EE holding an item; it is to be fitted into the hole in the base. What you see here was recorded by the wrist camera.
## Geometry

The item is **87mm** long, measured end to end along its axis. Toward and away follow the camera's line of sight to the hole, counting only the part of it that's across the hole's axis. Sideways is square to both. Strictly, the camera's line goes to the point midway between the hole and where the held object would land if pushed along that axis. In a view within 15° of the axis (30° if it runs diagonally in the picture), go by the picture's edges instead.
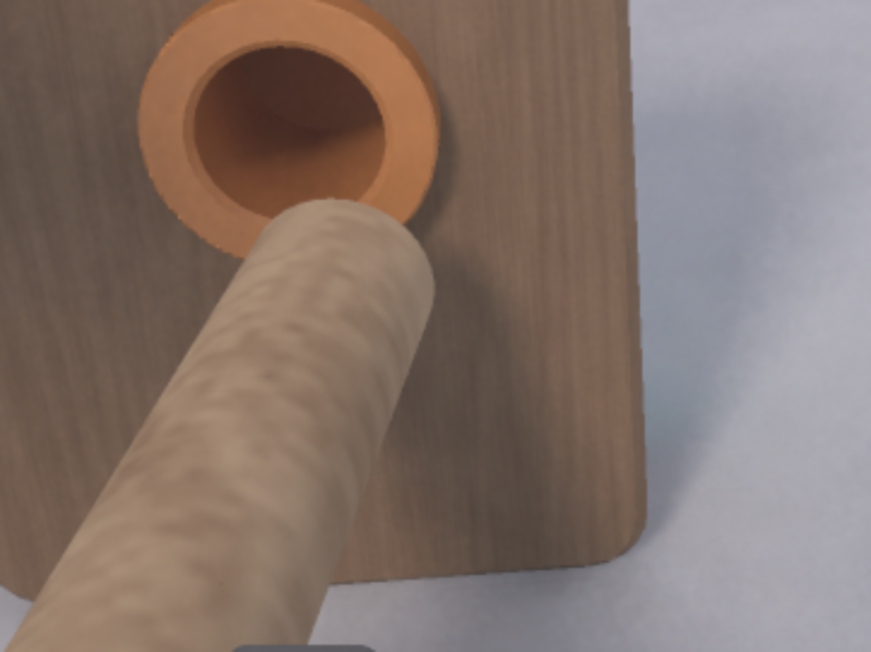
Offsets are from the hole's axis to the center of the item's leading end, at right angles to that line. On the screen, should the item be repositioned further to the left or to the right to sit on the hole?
It should be repositioned further to the left.

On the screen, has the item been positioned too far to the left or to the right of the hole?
It has been positioned too far to the right.

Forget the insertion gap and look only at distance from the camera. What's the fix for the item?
Move it toward the camera.

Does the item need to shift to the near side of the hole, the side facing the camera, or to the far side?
near

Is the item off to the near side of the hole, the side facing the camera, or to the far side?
far

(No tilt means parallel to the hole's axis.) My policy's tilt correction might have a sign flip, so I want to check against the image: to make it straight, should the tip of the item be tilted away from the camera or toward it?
The tip should be tilted away from the camera.

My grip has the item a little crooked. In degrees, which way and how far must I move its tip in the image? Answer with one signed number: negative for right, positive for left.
5.3°

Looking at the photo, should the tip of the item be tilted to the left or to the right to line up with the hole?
To the left.

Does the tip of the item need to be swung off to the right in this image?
No.
